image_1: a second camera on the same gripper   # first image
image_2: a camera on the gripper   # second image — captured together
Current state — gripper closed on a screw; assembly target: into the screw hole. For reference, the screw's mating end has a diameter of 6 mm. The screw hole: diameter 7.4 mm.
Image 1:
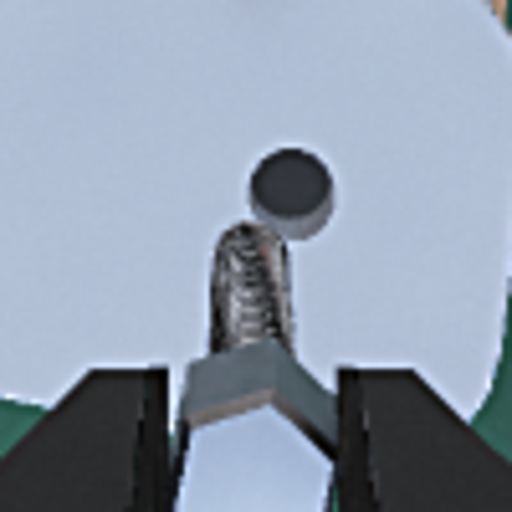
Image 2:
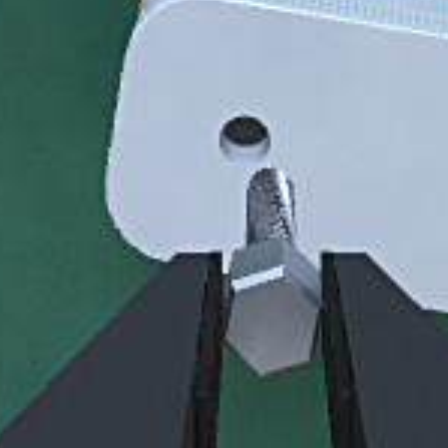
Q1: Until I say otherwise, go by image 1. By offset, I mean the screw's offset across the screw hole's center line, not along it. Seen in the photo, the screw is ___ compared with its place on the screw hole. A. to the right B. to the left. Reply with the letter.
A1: B

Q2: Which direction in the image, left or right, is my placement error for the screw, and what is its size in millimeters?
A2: Left, 3.6 mm

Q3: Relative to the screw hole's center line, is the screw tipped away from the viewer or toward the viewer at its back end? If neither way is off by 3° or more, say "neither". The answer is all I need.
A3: Away

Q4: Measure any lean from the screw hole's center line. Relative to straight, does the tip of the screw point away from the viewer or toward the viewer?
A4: toward

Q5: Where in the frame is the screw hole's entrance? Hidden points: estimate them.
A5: x=291, y=194

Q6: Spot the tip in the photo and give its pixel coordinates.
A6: x=250, y=258

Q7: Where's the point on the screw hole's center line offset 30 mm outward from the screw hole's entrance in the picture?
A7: x=308, y=356

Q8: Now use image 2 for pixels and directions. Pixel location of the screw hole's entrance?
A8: x=244, y=140

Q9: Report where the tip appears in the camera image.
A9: x=270, y=189

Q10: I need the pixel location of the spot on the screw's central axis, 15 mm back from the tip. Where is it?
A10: x=271, y=255

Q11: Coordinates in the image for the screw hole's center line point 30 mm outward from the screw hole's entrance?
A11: x=238, y=287

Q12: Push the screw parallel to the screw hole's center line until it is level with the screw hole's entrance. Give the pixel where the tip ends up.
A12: x=269, y=137

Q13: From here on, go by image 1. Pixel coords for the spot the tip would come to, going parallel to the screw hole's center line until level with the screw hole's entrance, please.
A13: x=249, y=200
